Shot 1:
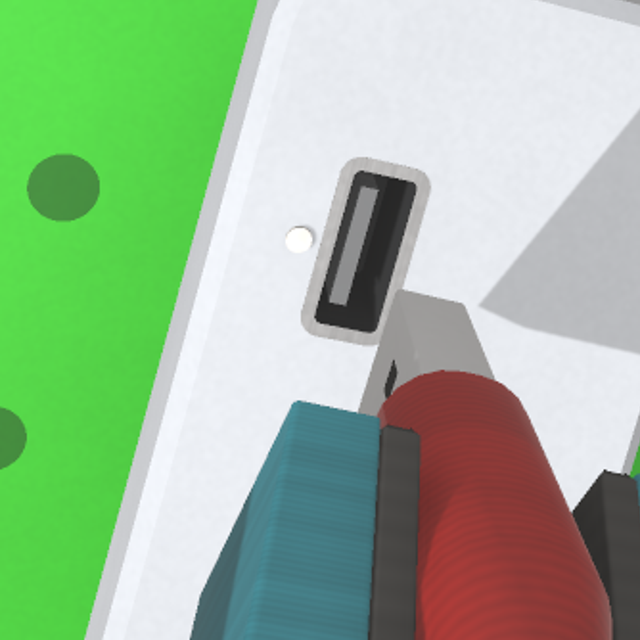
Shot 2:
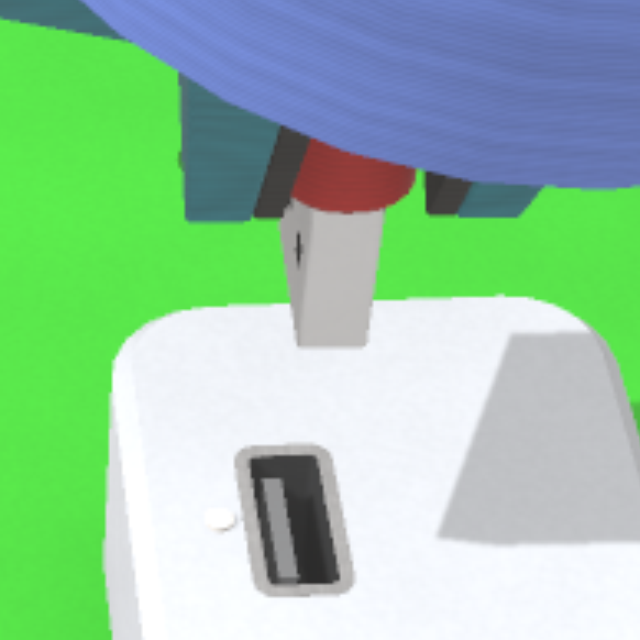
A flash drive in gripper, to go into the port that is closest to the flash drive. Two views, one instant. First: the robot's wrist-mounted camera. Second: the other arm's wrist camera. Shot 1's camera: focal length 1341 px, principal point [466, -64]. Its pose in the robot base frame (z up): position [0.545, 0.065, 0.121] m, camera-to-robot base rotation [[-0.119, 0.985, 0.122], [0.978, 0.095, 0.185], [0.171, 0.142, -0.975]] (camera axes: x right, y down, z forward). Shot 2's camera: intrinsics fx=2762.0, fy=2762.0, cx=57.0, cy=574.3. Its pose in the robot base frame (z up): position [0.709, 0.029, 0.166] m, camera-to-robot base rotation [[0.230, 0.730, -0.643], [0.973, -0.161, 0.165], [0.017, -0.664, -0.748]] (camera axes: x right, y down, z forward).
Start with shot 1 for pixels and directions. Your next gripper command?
It's lined up and straight, so slide it straight in.
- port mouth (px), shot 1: [365, 252]
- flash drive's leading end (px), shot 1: [402, 385]
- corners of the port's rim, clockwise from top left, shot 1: [355, 168], [418, 183], [375, 334], [312, 321]
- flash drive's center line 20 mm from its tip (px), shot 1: [455, 586]
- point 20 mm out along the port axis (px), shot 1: [396, 370]
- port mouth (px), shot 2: [293, 518]
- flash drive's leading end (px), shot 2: [321, 287]
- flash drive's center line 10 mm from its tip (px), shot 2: [335, 168]
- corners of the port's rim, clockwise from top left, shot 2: [247, 457], [316, 454], [340, 583], [269, 586]
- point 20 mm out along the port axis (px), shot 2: [318, 312]
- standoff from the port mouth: 2.22 cm
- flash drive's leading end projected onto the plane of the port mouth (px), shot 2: [294, 517]
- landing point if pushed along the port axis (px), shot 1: [366, 251]
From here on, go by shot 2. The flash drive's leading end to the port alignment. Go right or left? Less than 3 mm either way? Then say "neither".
neither
